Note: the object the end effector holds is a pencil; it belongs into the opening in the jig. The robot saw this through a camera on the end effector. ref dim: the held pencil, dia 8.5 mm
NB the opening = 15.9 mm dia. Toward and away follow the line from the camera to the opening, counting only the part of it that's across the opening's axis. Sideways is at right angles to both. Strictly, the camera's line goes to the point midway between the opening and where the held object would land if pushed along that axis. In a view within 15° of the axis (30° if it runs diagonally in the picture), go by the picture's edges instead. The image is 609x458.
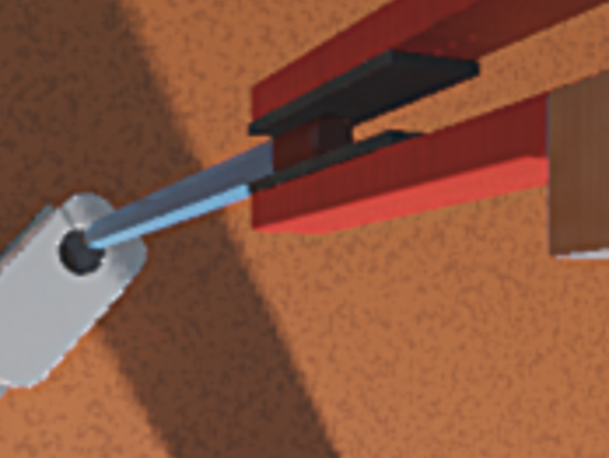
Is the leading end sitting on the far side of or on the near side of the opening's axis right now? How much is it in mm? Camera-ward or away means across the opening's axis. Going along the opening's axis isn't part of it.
1.8 mm to the far side
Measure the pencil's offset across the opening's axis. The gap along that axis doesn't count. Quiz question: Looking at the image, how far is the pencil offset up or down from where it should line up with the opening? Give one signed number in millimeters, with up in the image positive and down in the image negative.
+2.9 mm
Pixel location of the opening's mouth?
(81, 251)
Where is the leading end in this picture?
(82, 240)
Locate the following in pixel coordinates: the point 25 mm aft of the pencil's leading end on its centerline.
(106, 231)
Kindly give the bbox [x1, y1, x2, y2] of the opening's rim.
[58, 227, 105, 275]
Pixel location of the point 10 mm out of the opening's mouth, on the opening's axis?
(89, 247)
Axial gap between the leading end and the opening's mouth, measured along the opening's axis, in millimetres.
Can't tell exactly at this size: roughly 0 to 25 mm. A closer look would settle it.
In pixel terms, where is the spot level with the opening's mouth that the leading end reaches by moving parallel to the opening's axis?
(82, 240)
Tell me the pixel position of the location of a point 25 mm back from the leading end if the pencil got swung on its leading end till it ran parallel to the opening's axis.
(103, 229)
